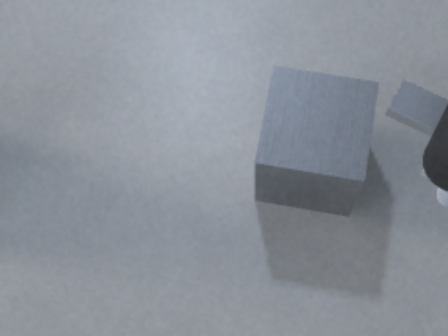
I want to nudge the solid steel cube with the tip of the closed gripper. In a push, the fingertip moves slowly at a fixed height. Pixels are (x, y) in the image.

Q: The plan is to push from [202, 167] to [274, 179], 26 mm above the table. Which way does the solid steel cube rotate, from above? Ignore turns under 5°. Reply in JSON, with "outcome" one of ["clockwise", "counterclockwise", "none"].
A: {"outcome": "counterclockwise"}
